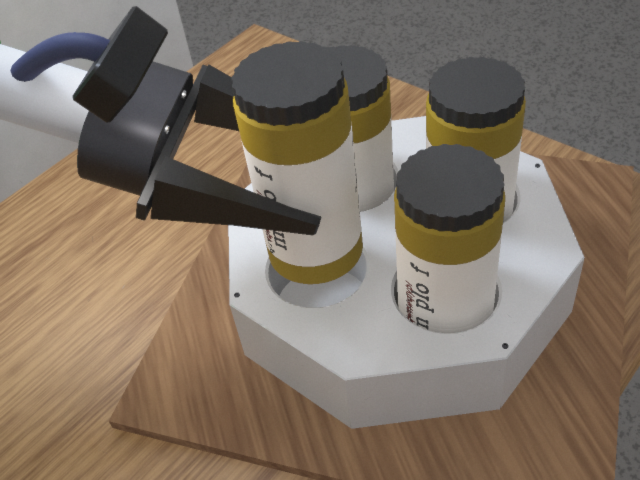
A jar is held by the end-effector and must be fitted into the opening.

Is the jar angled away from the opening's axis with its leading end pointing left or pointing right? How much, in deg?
0 deg

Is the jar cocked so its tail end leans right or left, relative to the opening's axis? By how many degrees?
0 deg
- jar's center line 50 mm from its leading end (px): [307, 198]

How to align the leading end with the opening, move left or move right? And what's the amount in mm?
left, 1.0 mm
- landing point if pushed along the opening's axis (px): [318, 267]

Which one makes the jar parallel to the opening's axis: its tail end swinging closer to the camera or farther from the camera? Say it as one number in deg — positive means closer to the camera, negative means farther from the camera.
0
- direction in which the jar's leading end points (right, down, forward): [0.11, 0.67, 0.73]
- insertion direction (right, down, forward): [0.10, 0.67, 0.73]
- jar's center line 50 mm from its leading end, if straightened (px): [307, 198]
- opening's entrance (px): [316, 266]

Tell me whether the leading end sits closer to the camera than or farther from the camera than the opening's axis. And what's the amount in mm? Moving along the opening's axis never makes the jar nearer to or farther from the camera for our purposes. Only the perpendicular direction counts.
closer, 1.7 mm

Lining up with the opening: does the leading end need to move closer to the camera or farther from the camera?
farther
